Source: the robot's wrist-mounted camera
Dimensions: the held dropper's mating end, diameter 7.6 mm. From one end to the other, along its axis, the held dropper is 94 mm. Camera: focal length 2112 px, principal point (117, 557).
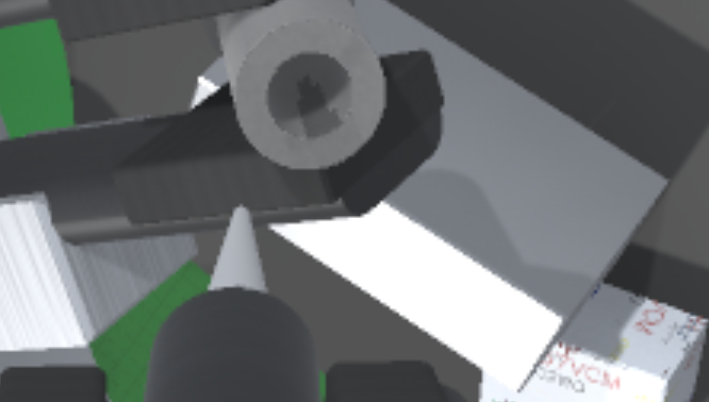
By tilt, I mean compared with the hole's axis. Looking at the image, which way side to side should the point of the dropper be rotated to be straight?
Left
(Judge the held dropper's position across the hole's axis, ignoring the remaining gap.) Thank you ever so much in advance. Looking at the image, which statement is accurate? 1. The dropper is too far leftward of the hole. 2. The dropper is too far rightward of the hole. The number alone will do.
1
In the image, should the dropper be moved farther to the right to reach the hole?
Yes
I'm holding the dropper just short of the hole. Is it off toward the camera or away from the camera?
It's off away from the camera.
